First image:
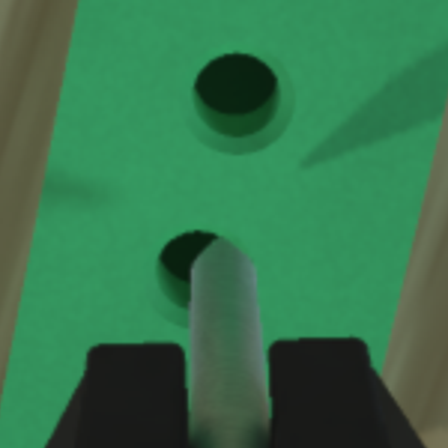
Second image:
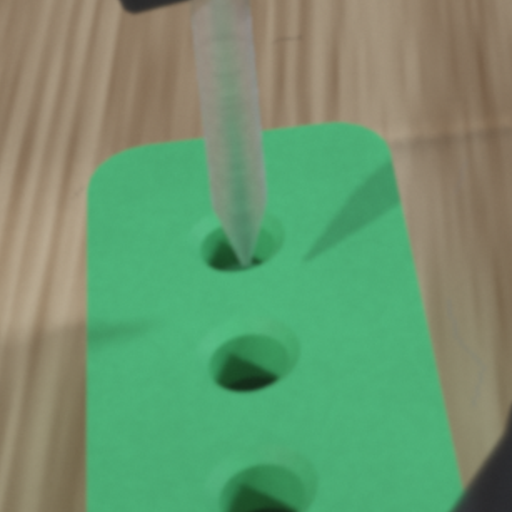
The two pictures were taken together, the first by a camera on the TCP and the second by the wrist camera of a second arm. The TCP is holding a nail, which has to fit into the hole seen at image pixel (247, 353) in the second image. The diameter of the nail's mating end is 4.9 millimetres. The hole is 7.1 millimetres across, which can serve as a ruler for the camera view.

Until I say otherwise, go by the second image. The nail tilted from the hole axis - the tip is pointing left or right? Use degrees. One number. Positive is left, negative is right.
0

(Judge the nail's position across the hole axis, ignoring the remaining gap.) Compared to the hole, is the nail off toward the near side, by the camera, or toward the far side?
Toward the far side, 5.8 mm.

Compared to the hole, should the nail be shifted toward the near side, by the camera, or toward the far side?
Toward the near side, 5.8 mm.

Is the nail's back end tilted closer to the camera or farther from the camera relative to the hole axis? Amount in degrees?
Farther, 1°

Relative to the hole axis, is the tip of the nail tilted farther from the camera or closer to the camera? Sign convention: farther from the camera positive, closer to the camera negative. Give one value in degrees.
-1
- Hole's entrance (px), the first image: (198, 276)
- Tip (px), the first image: (221, 240)
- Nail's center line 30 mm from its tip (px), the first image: (230, 424)
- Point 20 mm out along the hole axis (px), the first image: (200, 394)
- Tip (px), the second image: (246, 263)
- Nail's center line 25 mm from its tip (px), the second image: (223, 38)
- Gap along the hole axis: 5.5 mm
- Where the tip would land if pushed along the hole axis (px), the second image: (250, 308)
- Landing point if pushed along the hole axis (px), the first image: (220, 213)
